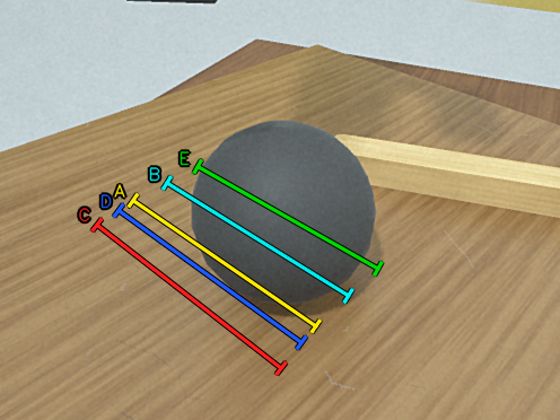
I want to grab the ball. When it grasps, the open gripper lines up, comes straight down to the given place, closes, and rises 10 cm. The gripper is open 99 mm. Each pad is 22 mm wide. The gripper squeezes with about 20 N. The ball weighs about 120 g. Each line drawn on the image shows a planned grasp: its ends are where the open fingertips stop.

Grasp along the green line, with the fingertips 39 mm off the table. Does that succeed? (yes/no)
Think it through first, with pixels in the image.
Open fingertips: [197, 166] and [378, 268]
Way in: clear.
The fingers overlap it by 33 mm from their tips.
Width at the pads: 71 mm
Once gripped, the pads press on it about 10° from head-on.
Weight: about 120 g
Center of mass: [285, 214], 4 mm horizontally from the middle of where it's gripped
The pads can hold that.
Answer: yes
